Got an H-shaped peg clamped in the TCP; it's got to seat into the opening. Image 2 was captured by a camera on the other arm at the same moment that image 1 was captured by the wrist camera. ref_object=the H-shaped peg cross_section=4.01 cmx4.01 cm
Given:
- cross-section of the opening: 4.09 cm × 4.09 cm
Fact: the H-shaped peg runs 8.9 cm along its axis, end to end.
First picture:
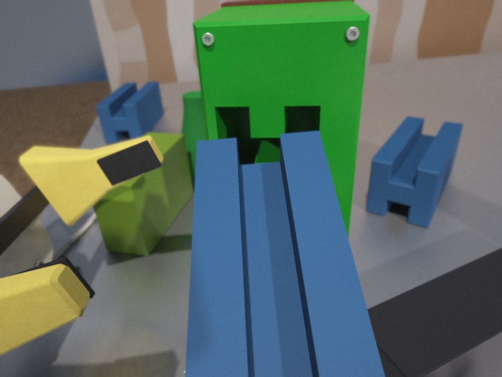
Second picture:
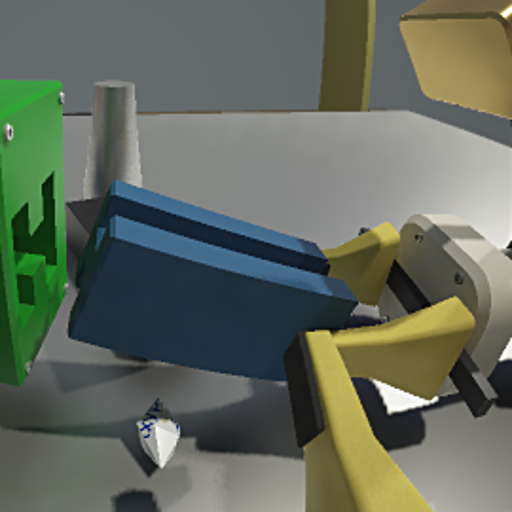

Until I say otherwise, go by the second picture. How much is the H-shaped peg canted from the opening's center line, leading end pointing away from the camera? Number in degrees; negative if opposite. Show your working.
If it were straight, the H-shaped peg would be seen about 79° from end-on
It's seen about 98° from end-on
Its back end leans 98 - 79 = 19° away from the camera, so its leading end points toward the camera
Answer: -19
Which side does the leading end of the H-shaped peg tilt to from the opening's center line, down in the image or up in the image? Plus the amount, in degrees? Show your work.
Leading end at (90, 254)
50 mm back along its center line: (225, 292)
If it were straight, that would be at (244, 265)
The difference has a component of 29.3 px down in the image
At about 2.94 px/mm, that's 29.3 / 2.94 = 10.0 mm
Its back end leans asin(10.0 / 50) = 12° that way, so its leading end points up in the image
Answer: 12° up
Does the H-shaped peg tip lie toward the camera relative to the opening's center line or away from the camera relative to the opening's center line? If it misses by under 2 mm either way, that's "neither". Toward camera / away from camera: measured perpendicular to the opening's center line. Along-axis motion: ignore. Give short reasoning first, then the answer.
The second picture: leading end at (90, 254), opening at (38, 247)
The first picture: leading end at (260, 174), opening at (268, 154)
Let g be the gap along the axis, d the offset away from the second picture's camera, and s the offset downward in the second picture
s ≈ 0.3 mm
In the second picture it looks 17.1 mm out along the axis: 0.95 g + 0.3 d = 17.1
In the first picture it looks -1.5 mm across the axis (right is positive): 0.94 d - 0.35 s = -1.5
Solving: g = 18.5 mm, d = -1.5 mm
Answer: neither
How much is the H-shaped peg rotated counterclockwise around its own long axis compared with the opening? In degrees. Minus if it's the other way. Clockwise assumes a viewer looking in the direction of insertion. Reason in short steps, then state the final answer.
Across its leading end, its midline runs from (72, 296) to (110, 206)
Matched to the opening, that would run from (72, 296) to (110, 206)
So it's rolled about 0°
Answer: 0
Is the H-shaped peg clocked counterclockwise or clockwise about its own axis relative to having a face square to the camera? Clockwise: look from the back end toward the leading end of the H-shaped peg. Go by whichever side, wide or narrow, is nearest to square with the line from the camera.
counterclockwise
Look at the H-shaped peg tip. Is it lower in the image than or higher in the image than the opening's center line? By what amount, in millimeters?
0.3 mm lower
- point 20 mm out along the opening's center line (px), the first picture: (263, 178)
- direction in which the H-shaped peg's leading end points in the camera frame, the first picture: [-0.06, -0.76, 0.65]
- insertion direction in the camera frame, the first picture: [0.13, -0.50, 0.86]
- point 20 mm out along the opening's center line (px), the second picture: (96, 254)
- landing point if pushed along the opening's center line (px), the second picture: (36, 247)
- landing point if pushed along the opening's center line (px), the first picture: (264, 153)
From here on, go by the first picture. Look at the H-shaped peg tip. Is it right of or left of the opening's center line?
left
